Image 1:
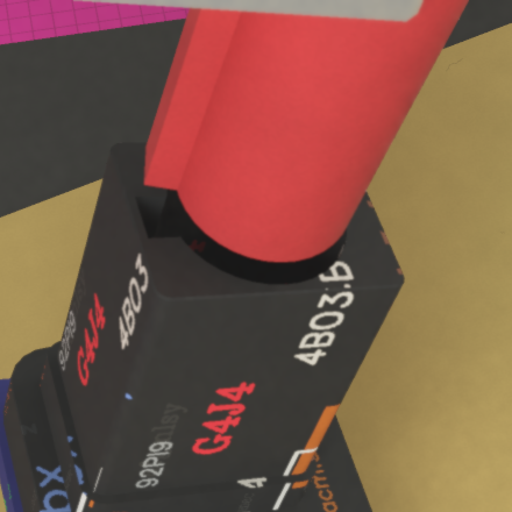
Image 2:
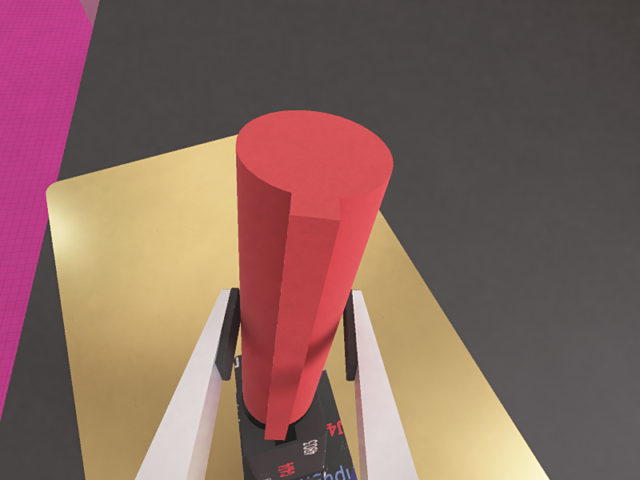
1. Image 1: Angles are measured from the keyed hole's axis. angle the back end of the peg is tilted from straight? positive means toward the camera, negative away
+7°

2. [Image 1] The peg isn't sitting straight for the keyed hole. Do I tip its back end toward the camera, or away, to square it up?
Away

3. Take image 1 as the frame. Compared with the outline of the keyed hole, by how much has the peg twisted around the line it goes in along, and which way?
Clockwise, 15°.

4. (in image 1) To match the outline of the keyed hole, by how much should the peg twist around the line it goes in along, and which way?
Anticlockwise, 15°.

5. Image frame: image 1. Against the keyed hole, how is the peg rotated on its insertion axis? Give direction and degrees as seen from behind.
Clockwise 15°

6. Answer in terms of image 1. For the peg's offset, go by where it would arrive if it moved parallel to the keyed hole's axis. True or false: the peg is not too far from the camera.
True

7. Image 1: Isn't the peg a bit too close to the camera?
Yes

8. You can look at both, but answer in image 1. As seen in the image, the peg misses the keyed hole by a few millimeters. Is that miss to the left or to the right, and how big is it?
To the left, 1 mm
